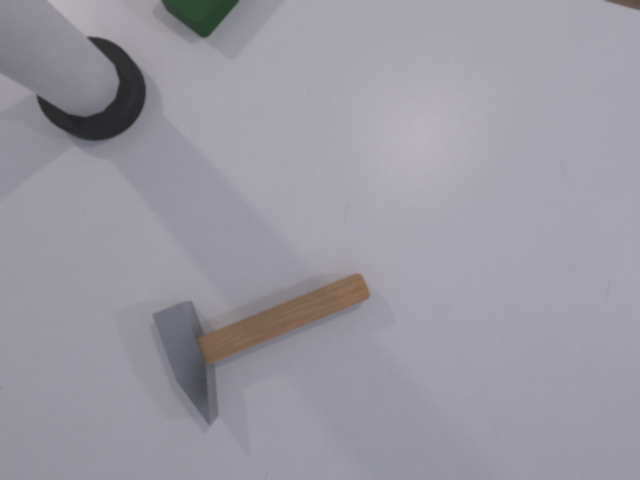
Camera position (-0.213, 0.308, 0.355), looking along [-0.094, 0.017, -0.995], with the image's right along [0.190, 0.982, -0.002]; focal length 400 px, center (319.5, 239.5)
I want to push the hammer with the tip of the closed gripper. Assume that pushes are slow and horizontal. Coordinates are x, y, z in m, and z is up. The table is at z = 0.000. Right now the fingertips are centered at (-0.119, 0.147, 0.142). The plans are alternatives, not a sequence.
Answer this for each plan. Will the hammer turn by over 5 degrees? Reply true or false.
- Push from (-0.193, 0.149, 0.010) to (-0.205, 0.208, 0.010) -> true
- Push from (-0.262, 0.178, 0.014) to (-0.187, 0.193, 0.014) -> false
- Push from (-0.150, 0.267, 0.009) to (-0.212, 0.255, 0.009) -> true
